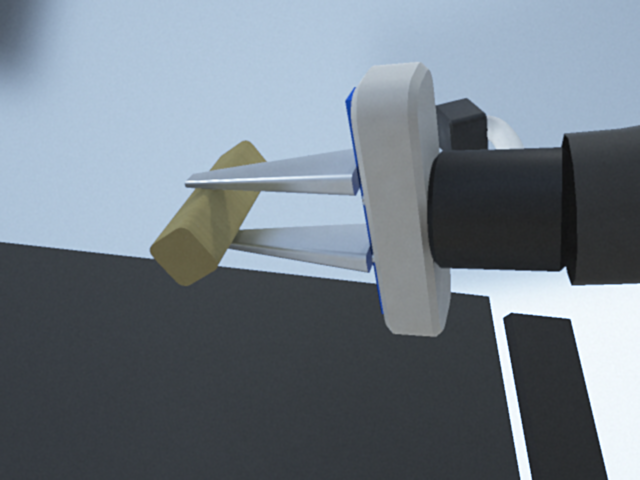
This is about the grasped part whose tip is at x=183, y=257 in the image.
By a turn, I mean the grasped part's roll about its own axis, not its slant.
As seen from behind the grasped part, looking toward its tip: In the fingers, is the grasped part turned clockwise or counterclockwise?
clockwise
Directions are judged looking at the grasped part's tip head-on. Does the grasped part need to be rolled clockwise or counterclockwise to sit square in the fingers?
clockwise
